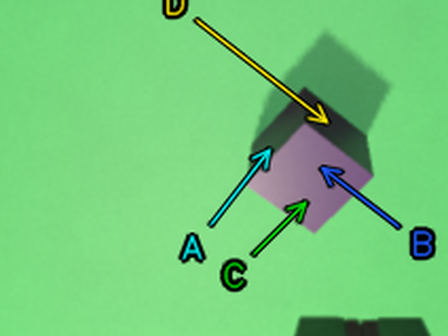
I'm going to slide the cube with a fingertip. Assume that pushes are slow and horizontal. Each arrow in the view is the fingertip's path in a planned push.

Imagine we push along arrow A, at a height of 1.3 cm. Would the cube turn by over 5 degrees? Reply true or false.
true

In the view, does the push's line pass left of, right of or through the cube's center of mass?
Left of it

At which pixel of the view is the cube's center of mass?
(309, 159)

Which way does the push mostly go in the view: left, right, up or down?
up

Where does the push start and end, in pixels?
From (211, 224) to (269, 150)
